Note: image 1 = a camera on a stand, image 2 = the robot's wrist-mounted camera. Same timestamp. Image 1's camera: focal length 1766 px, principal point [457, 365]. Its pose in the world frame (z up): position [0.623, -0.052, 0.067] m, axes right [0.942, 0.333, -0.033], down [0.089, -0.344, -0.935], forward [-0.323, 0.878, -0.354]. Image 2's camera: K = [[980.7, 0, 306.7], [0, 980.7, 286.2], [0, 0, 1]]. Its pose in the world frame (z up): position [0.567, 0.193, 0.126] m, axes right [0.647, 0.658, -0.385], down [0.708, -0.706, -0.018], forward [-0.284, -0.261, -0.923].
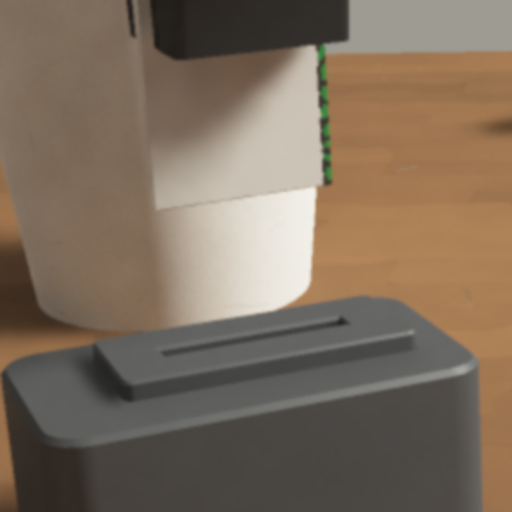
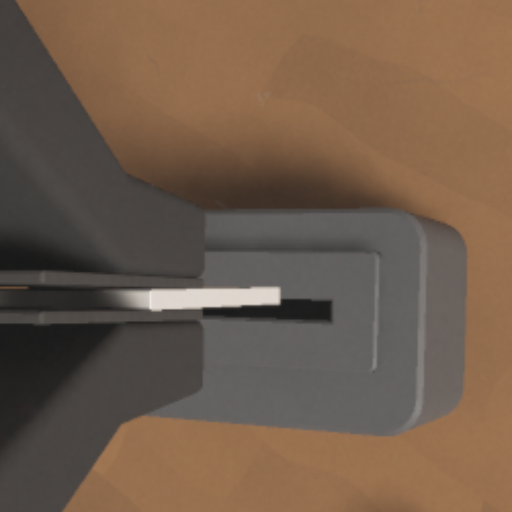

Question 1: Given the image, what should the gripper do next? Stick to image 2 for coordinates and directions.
Move the gripped object 0.0018 m toward the bottom of the picture and 0.0007 m away from the viewer. Then slide it straight in.

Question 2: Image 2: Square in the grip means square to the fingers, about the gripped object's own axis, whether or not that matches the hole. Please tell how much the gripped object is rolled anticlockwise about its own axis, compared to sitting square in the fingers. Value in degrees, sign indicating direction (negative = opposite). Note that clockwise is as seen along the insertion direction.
0.0
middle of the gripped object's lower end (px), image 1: [243, 196]
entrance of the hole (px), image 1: [253, 335]
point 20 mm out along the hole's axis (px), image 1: [242, 189]
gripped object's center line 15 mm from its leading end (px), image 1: [235, 82]
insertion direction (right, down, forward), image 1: [0.03, 0.93, 0.35]
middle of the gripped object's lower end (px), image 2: [200, 294]
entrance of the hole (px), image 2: [254, 308]
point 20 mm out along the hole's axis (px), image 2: [190, 308]
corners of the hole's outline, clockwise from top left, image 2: [184, 295], [330, 300], [329, 321], [183, 315]
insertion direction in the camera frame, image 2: [0.39, 0.02, 0.92]
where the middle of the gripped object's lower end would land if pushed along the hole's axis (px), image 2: [258, 296]
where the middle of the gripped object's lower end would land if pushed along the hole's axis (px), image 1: [254, 330]

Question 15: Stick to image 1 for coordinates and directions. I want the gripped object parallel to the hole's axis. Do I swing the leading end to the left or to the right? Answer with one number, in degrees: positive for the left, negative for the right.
-0.3

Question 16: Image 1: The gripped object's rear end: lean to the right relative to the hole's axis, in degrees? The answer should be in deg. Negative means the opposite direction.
0.3
